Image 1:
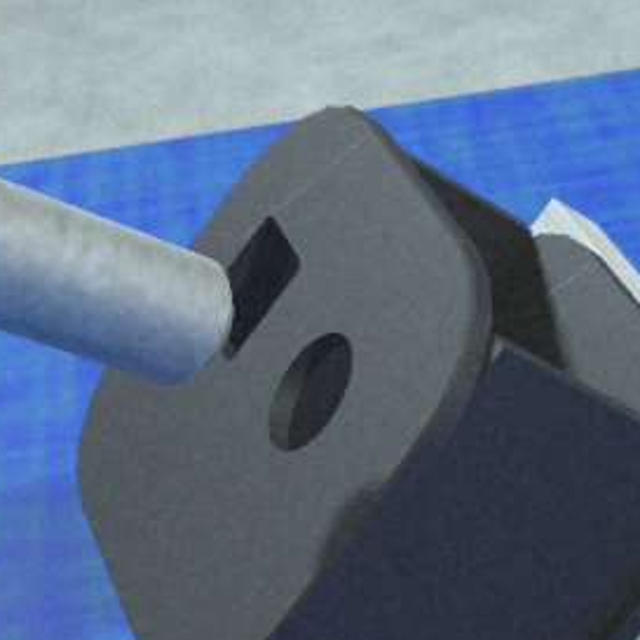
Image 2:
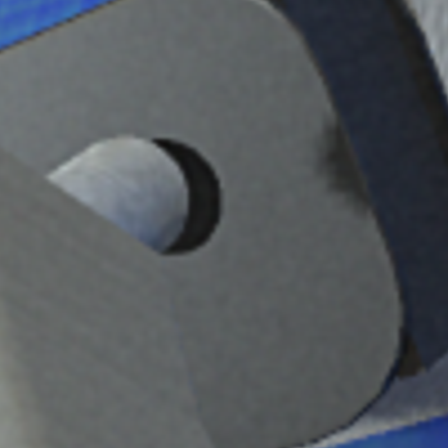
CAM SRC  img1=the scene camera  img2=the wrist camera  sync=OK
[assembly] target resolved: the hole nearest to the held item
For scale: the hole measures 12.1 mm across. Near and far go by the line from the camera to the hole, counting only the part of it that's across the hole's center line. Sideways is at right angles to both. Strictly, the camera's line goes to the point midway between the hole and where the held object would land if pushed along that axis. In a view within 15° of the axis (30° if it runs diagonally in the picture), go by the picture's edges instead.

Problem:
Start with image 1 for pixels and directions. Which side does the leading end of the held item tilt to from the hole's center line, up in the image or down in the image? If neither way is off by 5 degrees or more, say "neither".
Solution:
up

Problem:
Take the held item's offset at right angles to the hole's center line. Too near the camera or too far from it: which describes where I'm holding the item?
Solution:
Too near the camera.

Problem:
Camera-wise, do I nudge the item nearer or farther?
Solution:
farther

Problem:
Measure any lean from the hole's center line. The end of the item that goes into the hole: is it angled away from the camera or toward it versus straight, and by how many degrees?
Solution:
Away from the camera, 8°

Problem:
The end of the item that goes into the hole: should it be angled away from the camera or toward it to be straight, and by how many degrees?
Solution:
Toward the camera, 8°
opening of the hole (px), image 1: (310, 391)
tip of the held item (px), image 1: (203, 327)
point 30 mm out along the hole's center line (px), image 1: (38, 253)
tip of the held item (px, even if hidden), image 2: (132, 195)
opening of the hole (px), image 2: (166, 198)
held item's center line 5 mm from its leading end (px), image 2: (118, 206)
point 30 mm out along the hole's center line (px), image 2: (32, 264)
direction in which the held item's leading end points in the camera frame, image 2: [0.33, -0.27, 0.90]
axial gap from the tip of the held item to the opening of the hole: 15.0 mm
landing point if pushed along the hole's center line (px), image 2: (193, 166)
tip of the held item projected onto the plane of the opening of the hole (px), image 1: (335, 395)

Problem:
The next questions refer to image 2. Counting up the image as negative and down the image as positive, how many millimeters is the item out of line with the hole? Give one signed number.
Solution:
-1.7 mm

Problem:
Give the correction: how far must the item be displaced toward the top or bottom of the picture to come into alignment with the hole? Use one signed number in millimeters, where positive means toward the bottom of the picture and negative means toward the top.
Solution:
+1.7 mm
